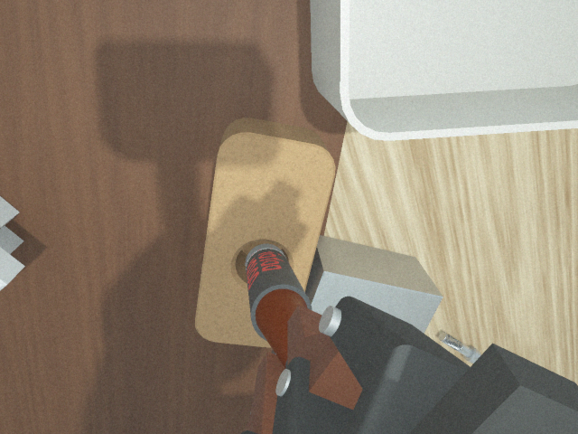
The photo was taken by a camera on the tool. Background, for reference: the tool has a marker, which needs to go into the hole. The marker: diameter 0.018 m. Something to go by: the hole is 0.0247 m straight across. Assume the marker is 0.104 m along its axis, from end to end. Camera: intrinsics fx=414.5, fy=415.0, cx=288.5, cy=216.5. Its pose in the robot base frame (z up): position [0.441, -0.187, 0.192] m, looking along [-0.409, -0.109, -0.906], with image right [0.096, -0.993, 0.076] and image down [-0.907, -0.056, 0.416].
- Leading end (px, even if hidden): (265, 263)
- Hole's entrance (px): (262, 267)
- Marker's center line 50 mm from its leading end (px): (277, 299)
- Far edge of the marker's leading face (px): (266, 280)
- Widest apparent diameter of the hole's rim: 54 px
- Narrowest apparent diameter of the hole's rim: 46 px
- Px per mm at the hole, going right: 2.2
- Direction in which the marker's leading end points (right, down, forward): [-0.13, -0.13, 0.98]
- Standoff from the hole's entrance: 4.3 mm
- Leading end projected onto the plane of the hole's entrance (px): (265, 258)
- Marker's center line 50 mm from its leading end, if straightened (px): (269, 341)
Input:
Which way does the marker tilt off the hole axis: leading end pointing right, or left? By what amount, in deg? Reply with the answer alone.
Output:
Left, 3 degrees
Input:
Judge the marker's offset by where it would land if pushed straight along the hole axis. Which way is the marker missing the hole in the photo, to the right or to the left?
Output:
It's missing it to the right.
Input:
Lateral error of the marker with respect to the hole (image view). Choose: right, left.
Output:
Right
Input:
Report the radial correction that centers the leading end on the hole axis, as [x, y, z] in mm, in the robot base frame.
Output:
[-4.6, 1.0, 0.0]
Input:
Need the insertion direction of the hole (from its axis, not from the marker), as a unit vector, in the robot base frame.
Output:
[0.00, 0.00, -1.00]
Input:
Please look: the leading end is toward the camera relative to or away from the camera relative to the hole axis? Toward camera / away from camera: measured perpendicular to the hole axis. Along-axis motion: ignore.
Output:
Toward
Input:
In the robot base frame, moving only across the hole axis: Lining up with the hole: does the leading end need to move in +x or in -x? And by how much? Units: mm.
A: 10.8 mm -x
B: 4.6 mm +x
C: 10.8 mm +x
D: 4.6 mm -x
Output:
D
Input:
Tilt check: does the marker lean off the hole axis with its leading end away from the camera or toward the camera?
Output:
Away
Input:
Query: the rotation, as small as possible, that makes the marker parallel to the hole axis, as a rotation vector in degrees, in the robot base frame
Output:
[-2, -18, 0]
